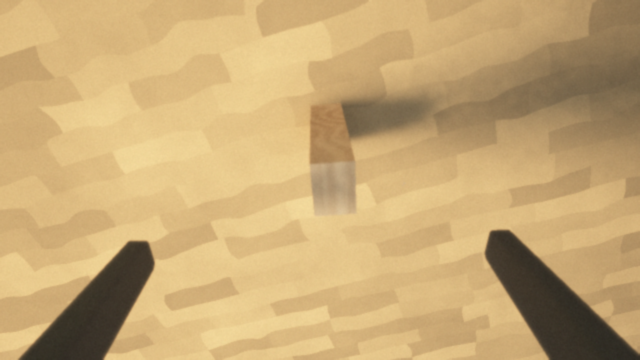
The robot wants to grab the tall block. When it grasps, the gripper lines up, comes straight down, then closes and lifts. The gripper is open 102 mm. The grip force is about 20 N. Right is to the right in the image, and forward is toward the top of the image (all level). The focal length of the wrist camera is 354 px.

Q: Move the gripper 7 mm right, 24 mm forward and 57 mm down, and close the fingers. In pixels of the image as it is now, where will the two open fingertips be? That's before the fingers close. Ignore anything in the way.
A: (210, 117) and (456, 111)

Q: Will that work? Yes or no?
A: No
